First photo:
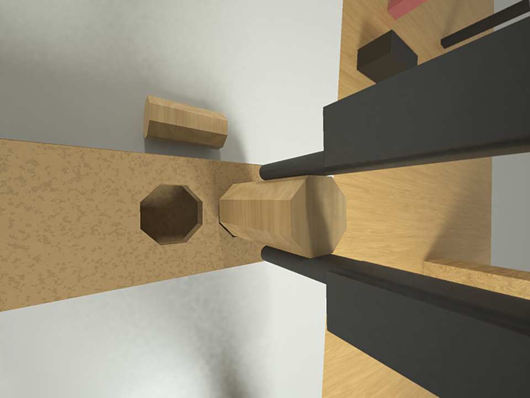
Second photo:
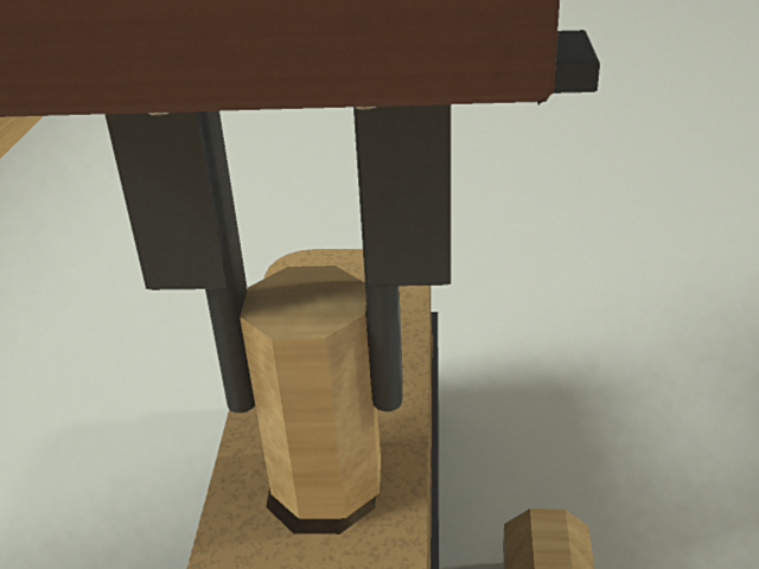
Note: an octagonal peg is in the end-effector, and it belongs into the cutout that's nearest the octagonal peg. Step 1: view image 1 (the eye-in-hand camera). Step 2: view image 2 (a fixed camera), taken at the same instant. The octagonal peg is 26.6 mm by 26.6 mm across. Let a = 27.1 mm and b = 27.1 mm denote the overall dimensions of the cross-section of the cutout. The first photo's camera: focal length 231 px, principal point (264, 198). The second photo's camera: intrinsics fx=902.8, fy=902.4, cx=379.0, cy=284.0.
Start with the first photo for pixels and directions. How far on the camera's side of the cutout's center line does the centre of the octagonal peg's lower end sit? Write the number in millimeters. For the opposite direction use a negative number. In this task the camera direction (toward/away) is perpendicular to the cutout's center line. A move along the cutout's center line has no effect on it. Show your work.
The first photo: tip at (243, 209), cutout at (242, 211)
The second photo: tip at (326, 476), cutout at (322, 490)
Let g be the gap along the axis, d the offset away from the first photo's camera, and s the offset downward in the first photo
s ≈ -1.1 mm
In the first photo it looks 0.4 mm out along the axis: 0.49 g + 0.87 d + 0.01 s = 0.4
In the second photo it looks 3.1 mm out along the axis: 0.66 g - 0.72 d + 0.21 s = 3.1
Solving: g = 3.4 mm, d = -1.5 mm
So: 1.5

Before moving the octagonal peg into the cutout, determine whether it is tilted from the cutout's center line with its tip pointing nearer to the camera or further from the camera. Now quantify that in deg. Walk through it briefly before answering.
If it were straight, the octagonal peg would be seen about 30° from end-on
It's seen about 29° from end-on
Its back end leans 30 - 29 = 1° nearer to the camera, so its tip points further from the camera
So: 1 deg further

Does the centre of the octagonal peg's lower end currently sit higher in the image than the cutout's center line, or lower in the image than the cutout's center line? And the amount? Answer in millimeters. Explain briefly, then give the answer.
Tip at (243, 209), cutout at (242, 211)
Gap along the axis ≈ 3.5 mm
Pushed straight in, it lands at (239, 209)
Its miss has a component of 2.1 px toward the top of the picture
Scale that way ≈ 1.84 px/mm
Offset = 2.1 / 1.84 = 1.1 mm
So: 1.1 mm higher

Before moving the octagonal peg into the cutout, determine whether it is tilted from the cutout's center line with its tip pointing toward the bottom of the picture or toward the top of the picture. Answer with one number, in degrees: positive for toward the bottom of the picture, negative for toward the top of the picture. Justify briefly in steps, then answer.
Tip at (243, 209)
50 mm back along its center line: (311, 215)
If it were straight, that would be at (313, 213)
The difference has a component of 1.4 px toward the bottom of the picture
At about 2.85 px/mm, that's 1.4 / 2.85 = 0.5 mm
Its back end leans asin(0.5 / 50) = 1° that way, so its tip points toward the top of the picture
So: -1
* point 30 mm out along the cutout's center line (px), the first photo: (275, 214)
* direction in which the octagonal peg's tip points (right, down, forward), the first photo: [-0.56, 0.00, 0.83]
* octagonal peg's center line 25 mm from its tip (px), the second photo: (317, 402)
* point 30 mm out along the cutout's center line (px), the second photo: (311, 403)
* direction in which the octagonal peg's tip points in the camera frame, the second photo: [0.05, 0.82, 0.57]
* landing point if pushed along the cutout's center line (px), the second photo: (328, 486)

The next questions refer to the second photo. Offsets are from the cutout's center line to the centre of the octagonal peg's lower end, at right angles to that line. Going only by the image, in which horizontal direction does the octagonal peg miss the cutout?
Rightward

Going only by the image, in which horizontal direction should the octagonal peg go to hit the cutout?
Leftward
